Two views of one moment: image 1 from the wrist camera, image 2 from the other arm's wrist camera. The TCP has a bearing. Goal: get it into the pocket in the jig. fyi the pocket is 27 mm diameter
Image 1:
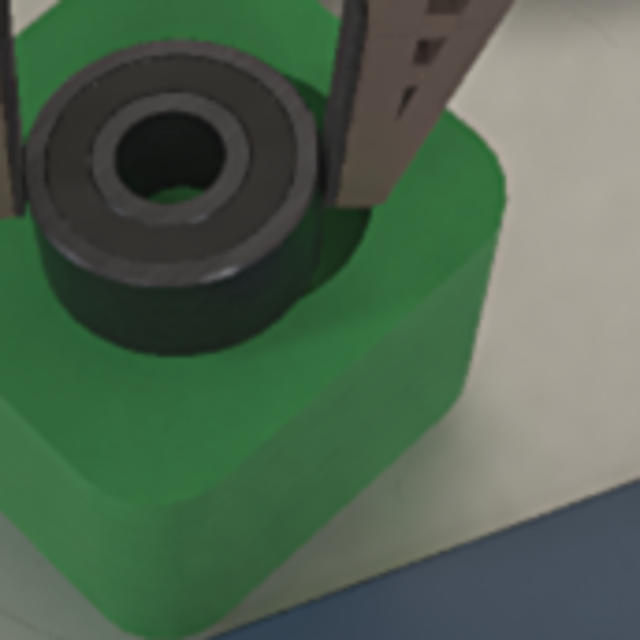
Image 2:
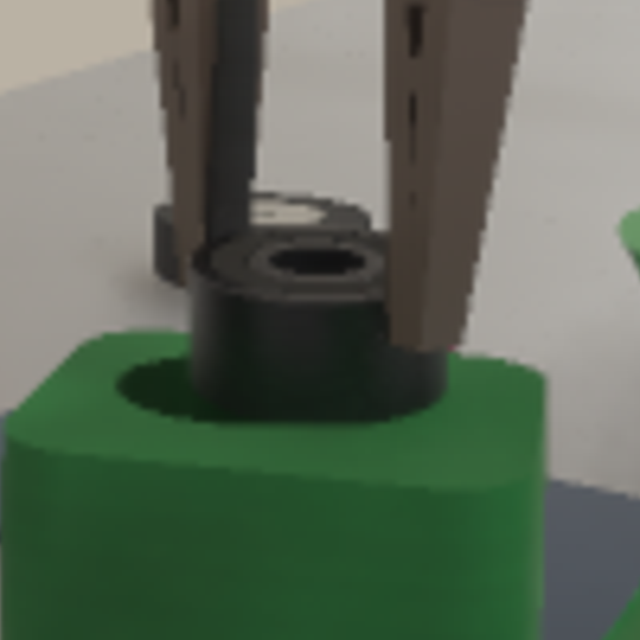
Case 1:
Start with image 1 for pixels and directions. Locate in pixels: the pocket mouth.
(228, 185)
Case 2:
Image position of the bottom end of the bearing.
(180, 233)
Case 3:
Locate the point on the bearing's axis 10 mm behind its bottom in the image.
(172, 172)
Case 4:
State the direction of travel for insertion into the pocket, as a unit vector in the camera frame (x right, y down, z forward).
[0.09, 0.47, 0.88]
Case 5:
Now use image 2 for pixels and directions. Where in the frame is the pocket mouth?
(246, 388)
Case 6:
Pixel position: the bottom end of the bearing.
(317, 378)
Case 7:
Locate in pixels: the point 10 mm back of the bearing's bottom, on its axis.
(317, 284)
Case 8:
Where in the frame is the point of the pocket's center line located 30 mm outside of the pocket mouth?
(251, 98)
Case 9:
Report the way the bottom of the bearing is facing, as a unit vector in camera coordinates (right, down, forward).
[0.02, 0.99, 0.16]
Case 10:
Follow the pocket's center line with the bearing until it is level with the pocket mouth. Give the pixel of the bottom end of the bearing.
(317, 391)
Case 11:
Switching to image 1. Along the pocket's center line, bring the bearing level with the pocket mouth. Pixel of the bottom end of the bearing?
(180, 240)
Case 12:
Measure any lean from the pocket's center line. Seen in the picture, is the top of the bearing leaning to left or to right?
left
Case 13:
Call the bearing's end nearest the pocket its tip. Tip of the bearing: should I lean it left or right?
Left.
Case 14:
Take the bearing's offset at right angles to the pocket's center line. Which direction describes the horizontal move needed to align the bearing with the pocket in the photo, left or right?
Right
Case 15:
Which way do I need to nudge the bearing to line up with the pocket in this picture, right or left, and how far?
Right, 5 mm
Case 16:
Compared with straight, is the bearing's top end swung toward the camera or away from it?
The top end is swung away from the camera.
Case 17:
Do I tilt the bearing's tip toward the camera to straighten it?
No.
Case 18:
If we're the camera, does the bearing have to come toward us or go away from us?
away from us
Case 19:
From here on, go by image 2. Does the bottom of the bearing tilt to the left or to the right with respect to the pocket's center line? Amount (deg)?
right, 1°
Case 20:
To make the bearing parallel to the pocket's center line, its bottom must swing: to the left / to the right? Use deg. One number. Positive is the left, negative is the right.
1
